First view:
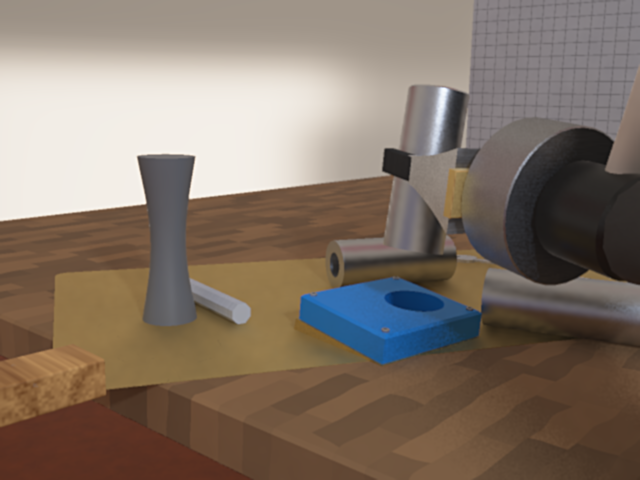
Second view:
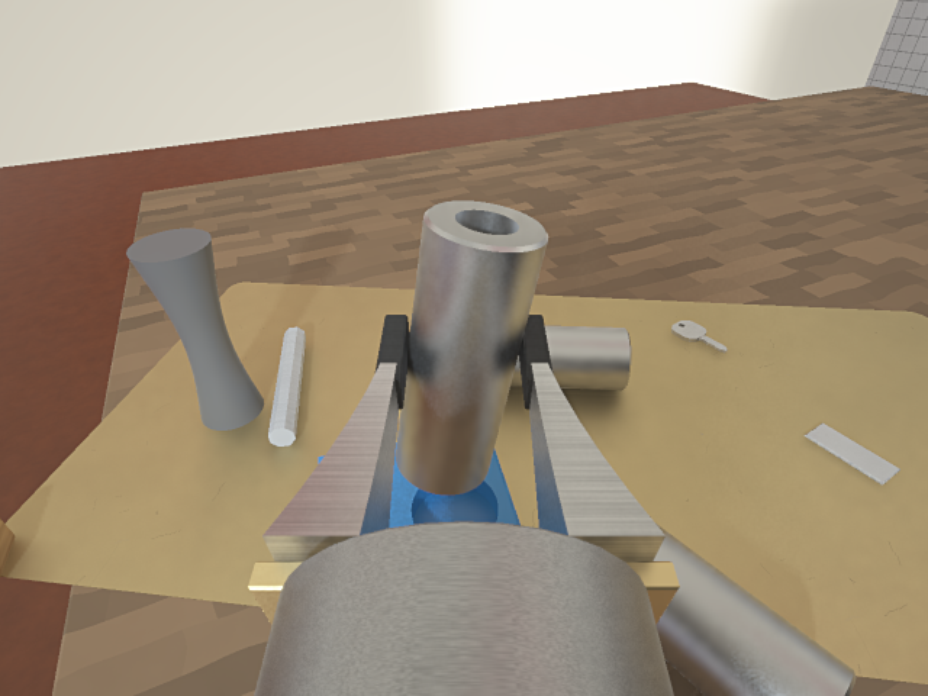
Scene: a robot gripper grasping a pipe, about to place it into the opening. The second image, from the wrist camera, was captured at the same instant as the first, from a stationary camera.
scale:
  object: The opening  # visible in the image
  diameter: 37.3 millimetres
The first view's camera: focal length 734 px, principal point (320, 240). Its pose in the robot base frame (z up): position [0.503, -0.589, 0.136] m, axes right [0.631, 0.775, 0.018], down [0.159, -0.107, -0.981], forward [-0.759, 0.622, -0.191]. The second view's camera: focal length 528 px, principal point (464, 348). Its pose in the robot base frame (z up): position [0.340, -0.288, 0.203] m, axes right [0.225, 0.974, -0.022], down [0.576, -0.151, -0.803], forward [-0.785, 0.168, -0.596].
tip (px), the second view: (442, 457)
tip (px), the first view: (412, 249)
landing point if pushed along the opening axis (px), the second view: (444, 504)
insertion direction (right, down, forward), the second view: [0.00, 0.74, 0.67]
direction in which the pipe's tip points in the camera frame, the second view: [-0.15, 0.82, 0.55]
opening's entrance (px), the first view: (414, 300)
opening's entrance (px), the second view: (454, 507)
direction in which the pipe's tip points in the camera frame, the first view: [-0.15, 0.99, 0.07]
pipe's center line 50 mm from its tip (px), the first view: (426, 167)
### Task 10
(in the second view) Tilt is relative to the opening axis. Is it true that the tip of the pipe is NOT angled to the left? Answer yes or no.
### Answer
no
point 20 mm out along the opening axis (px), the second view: (454, 480)
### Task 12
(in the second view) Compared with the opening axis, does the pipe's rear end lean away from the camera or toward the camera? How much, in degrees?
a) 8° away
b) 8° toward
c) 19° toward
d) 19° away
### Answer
a
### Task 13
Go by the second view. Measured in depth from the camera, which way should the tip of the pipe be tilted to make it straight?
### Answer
Away from the camera
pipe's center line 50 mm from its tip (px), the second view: (462, 353)
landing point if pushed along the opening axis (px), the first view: (406, 300)
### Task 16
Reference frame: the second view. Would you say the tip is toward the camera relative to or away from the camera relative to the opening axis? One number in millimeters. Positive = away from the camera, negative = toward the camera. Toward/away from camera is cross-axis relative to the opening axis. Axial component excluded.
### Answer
1.9
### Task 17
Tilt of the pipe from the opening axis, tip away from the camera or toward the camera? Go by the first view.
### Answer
toward
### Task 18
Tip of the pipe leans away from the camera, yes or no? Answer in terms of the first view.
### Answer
No
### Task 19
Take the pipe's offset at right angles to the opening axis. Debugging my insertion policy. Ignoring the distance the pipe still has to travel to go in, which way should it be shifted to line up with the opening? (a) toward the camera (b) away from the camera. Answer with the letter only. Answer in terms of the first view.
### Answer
b
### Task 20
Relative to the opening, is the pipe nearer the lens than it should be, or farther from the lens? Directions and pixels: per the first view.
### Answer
Nearer
